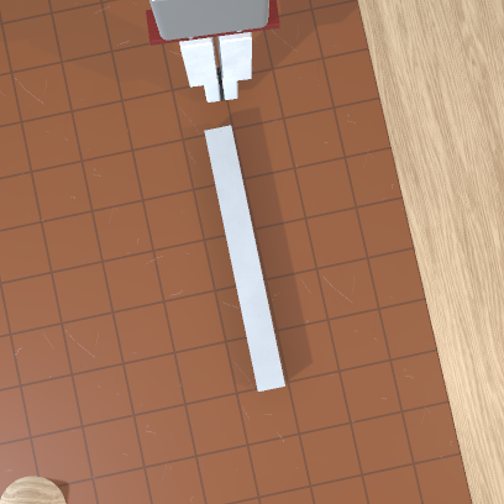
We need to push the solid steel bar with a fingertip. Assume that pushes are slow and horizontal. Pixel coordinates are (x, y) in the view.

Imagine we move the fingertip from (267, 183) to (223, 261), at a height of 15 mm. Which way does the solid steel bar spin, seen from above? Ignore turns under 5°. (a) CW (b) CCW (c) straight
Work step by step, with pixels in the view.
In the view, it goes mostly down.
The center of mass is at (244, 258).
The push's line passes left of the center of mass.
Pushing down, left of the center of mass, turns it counterclockwise.
Answer: b
